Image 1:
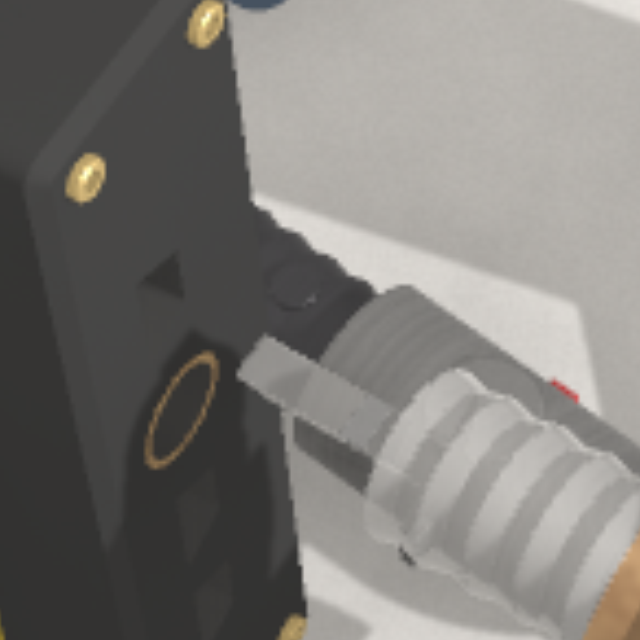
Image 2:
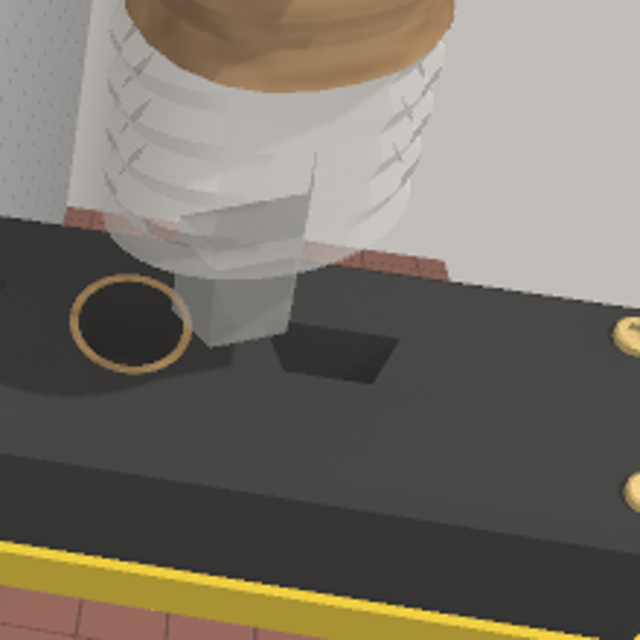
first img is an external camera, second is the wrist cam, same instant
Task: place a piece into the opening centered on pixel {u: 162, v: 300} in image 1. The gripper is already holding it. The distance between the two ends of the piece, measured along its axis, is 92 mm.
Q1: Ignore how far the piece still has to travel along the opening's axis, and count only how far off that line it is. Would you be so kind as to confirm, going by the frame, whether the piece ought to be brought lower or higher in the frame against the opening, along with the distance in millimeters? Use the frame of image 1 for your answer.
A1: Higher, 1 mm
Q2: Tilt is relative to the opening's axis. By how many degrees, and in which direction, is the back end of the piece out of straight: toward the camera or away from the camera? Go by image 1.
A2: 2°, away from the camera
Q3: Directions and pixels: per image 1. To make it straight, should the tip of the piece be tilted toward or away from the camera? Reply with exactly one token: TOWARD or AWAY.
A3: AWAY
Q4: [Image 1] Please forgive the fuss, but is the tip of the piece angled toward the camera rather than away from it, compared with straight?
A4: Yes
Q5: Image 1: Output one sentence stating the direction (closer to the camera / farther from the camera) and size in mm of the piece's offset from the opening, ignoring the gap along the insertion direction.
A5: The piece is 11 mm farther from the camera.
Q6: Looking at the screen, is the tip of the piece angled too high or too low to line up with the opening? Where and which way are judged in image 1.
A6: Too high
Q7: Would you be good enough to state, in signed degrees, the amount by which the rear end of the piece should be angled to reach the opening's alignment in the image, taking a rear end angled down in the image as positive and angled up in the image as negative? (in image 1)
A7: -2°
